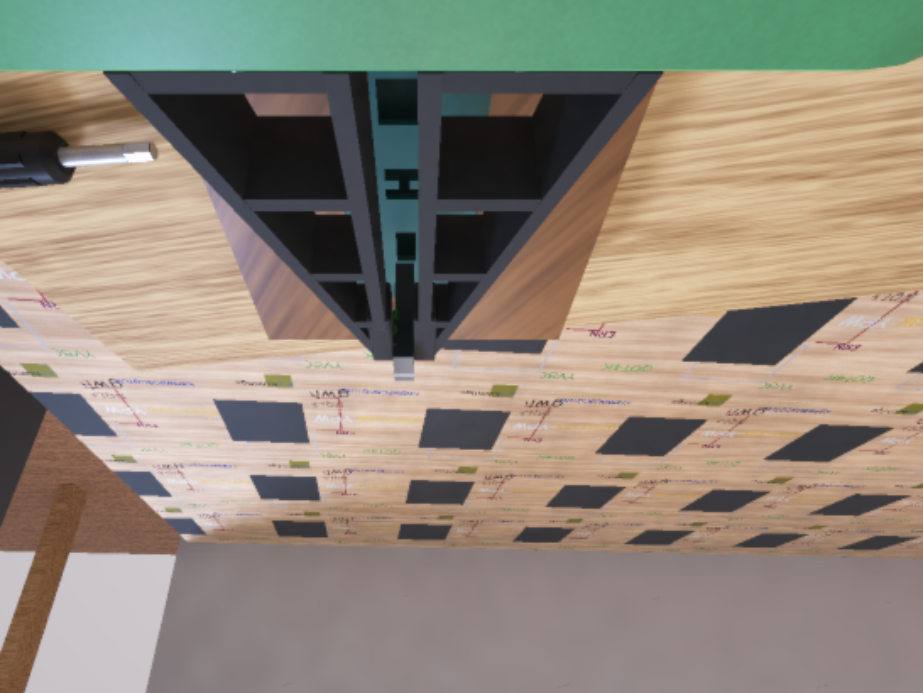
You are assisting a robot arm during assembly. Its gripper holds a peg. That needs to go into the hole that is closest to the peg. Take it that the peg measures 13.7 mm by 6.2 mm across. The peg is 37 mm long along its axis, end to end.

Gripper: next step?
It's lined up and straight, so guide it straight in.

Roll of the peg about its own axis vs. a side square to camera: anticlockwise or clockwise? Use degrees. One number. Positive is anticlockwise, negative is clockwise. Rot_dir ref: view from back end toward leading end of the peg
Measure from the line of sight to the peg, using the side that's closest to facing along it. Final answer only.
+2
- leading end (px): (405, 276)
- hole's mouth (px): (406, 247)
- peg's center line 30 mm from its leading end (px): (404, 349)
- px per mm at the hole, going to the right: 2.8
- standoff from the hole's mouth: 1.34 cm
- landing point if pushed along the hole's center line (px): (406, 247)
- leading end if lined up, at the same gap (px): (405, 276)
